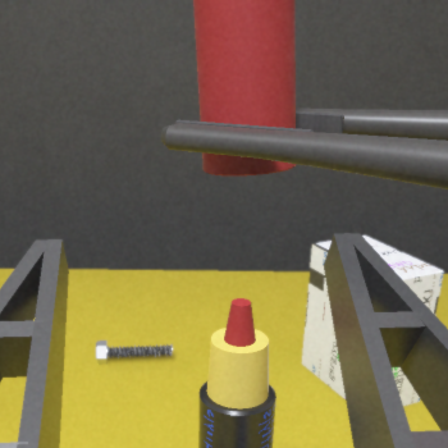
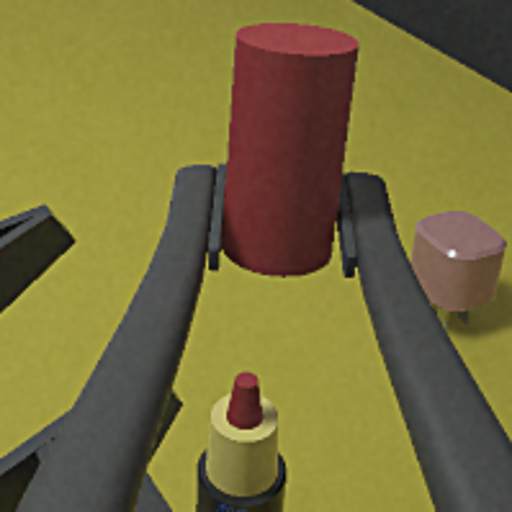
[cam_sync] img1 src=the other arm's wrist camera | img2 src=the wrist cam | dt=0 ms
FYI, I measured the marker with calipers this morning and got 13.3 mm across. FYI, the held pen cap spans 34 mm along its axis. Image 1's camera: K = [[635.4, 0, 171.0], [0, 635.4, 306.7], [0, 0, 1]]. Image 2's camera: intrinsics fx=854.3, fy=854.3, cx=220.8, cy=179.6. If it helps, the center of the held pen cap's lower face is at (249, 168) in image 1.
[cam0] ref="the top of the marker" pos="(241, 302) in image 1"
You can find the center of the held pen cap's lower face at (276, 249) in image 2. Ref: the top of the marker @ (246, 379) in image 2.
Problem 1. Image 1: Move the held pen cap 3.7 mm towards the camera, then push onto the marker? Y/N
No. Tilt the held pen cap's back end 4 degrees right and 4 degrees towards the camera, pivoting on its bottom. Then make that move, and push it straight on.
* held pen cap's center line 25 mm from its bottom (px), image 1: (244, 24)
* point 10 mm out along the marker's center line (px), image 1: (243, 255)
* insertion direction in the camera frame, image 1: [0.01, 0.91, 0.42]
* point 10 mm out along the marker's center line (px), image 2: (249, 334)
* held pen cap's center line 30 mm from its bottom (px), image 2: (294, 65)
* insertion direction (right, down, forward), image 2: [-0.03, 0.87, 0.49]
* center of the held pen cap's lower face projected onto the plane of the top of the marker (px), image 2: (267, 377)
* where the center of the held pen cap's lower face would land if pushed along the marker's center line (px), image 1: (243, 294)
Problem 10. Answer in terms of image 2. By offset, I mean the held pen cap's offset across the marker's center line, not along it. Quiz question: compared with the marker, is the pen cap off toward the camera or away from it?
Away from it
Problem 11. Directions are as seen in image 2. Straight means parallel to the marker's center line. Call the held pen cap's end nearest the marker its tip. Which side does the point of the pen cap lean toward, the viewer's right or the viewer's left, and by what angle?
The viewer's left, 2°
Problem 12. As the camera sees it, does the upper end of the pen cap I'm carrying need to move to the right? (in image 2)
No
